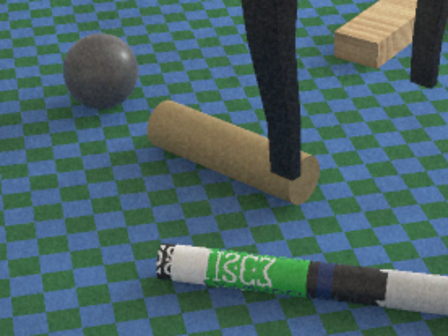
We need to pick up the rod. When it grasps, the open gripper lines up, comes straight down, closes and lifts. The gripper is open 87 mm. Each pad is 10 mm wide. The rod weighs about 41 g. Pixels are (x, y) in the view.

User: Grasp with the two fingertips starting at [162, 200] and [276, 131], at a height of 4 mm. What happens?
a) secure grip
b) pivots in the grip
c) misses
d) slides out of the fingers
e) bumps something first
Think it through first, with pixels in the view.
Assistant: Way in: clear.
The fingers overlap it by 21 mm from their tips.
Width at the pads: 24 mm
Once gripped, the pads press on it head-on.
Weight: about 41 g
Center of mass: [230, 150], 4 mm horizontally from the middle of where it's gripped
The pads can hold that.
Answer: a
